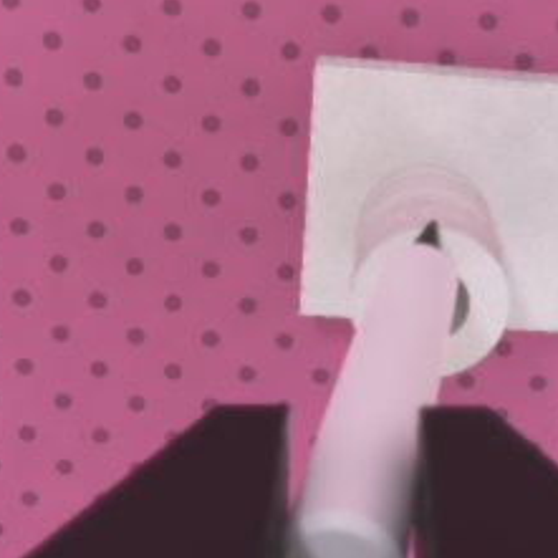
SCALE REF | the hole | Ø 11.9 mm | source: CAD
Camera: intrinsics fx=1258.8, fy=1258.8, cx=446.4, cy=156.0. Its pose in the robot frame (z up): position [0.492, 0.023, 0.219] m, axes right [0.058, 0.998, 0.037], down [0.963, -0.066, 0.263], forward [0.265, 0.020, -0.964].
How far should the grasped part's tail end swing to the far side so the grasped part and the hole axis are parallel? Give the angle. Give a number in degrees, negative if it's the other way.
1
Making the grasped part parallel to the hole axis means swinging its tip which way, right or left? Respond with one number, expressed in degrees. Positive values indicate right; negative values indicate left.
-6
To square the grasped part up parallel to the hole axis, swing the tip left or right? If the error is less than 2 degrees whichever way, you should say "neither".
left
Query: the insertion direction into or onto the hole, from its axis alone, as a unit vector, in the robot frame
[0.00, 0.00, -1.00]
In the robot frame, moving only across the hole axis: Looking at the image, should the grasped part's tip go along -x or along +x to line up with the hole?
+x
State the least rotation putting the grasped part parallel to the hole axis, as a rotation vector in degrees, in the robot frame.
[-6, 1, 0]
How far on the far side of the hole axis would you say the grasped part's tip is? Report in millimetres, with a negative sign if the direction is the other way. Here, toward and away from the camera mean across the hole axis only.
-12.8
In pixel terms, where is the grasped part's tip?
[433, 224]
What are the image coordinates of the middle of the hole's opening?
[429, 304]
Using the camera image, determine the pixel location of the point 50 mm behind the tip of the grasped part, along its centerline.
[392, 370]
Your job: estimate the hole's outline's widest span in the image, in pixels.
81 px
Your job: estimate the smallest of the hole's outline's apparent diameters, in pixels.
75 px
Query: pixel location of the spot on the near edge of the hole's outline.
[427, 266]
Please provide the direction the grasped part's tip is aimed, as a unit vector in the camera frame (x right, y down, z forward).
[0.07, -0.26, 0.96]
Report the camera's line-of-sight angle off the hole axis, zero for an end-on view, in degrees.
22 degrees
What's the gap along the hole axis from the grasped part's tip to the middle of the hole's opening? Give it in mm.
1.3 mm
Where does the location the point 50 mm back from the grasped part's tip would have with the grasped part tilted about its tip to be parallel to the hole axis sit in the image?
[445, 373]
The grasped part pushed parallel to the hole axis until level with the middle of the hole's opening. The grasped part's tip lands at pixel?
[432, 221]
